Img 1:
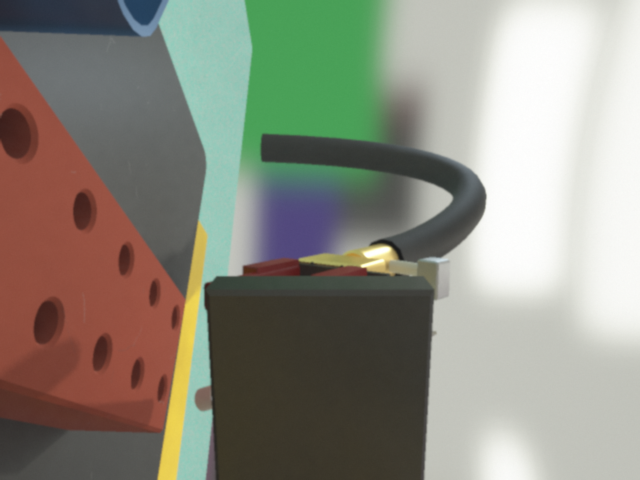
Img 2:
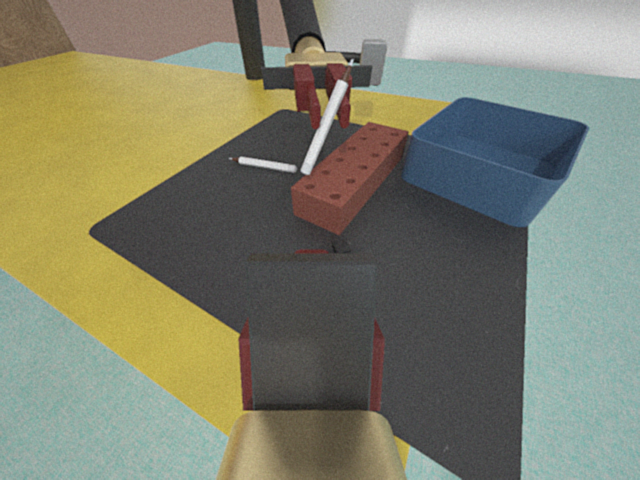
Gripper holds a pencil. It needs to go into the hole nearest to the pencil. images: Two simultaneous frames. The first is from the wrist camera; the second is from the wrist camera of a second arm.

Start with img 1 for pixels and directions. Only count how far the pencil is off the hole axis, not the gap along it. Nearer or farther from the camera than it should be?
farther

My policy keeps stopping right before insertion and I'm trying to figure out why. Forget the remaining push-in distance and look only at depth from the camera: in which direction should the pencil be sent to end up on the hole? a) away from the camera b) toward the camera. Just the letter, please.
b

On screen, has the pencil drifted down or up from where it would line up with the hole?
Down

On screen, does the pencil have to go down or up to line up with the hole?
Up

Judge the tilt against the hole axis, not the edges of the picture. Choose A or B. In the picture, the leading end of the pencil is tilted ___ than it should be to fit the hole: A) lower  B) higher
A

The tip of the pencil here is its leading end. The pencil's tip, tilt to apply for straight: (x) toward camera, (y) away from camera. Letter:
x

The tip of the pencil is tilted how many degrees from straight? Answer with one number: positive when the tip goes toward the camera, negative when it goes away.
-31°
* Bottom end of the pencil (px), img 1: (200, 400)
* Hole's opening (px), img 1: (162, 388)
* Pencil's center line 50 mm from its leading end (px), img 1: (297, 372)
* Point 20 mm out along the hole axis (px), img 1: (209, 390)
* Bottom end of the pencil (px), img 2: (304, 173)
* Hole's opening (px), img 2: (309, 185)
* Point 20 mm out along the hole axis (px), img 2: (309, 169)
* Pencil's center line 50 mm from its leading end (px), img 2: (325, 124)
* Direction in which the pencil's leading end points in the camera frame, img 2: [-0.40, 0.84, 0.38]
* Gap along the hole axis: 16.4 mm
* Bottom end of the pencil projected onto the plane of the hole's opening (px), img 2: (305, 186)
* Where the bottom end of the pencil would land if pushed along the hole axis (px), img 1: (163, 398)

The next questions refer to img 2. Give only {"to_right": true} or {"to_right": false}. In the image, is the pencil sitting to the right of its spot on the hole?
{"to_right": false}
